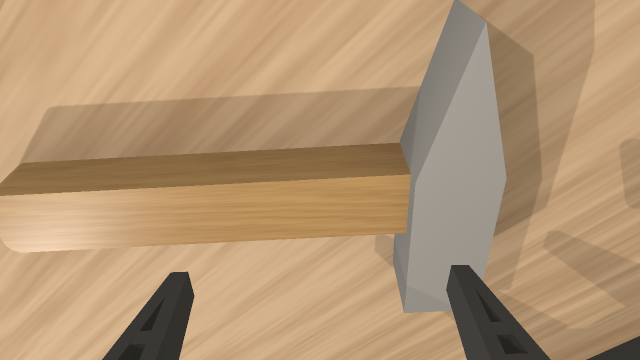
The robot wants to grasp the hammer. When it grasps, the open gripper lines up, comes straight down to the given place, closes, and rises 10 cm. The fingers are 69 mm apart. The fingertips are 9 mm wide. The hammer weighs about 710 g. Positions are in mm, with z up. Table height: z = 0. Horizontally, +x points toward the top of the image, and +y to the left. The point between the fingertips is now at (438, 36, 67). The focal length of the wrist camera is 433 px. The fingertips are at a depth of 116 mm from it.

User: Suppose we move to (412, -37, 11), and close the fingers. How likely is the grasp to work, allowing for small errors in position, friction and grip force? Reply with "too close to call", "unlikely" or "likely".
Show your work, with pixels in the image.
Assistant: Open fingertips: (412, 221) and (579, 217)
Their height above the table: 11 mm
Way in: a finger hits the hammer at (420, 262).
Answer: unlikely
